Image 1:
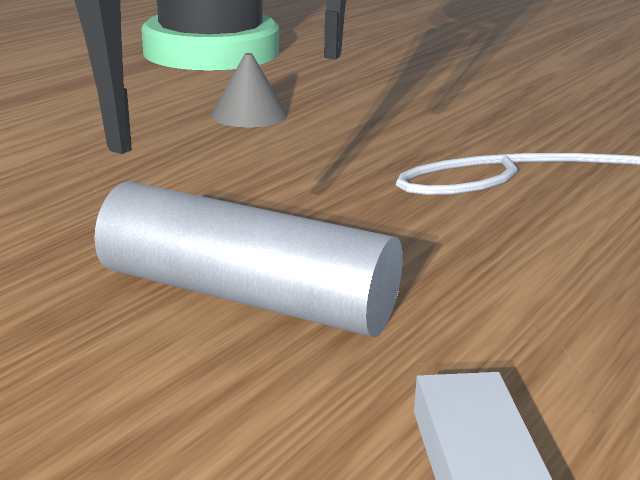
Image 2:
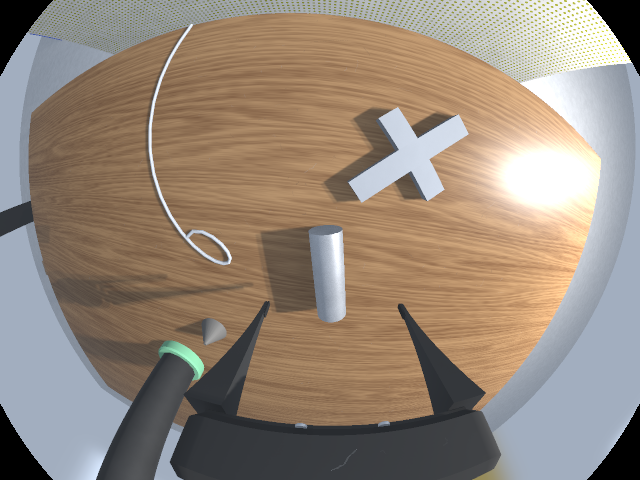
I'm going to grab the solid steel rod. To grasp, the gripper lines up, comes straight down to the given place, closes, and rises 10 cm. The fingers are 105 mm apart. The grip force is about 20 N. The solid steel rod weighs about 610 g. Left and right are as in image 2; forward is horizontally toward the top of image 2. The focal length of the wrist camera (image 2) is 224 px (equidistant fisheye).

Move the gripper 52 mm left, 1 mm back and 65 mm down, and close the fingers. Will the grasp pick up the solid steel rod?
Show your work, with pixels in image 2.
Open fingertips: (238, 266) and (333, 270)
Their height above the table: 7 mm
Way in: a finger hits the solid steel rod at (334, 284).
Answer: No.
